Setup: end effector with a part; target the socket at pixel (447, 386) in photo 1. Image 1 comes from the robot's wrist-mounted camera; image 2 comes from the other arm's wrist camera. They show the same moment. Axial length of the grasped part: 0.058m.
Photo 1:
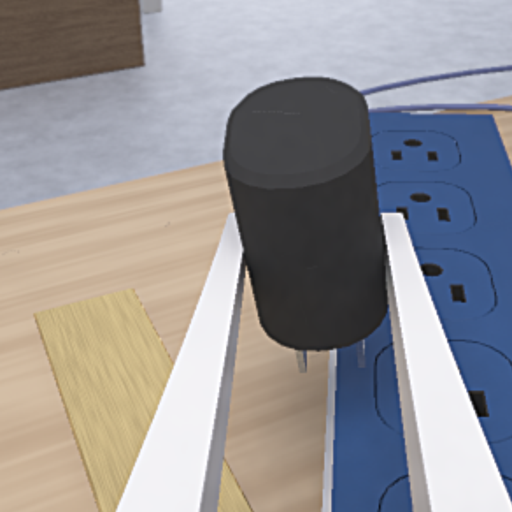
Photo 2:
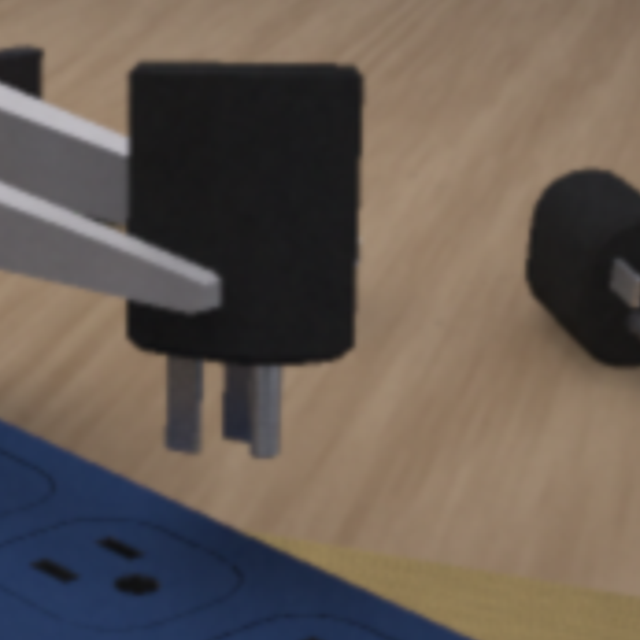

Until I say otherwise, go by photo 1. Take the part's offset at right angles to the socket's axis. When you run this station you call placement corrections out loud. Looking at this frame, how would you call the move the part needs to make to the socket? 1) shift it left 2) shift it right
2
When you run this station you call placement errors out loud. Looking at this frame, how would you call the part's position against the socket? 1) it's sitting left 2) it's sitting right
1
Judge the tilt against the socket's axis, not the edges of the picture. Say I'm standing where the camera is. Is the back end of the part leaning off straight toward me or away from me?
Toward
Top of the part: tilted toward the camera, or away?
Toward
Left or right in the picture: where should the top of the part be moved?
Right
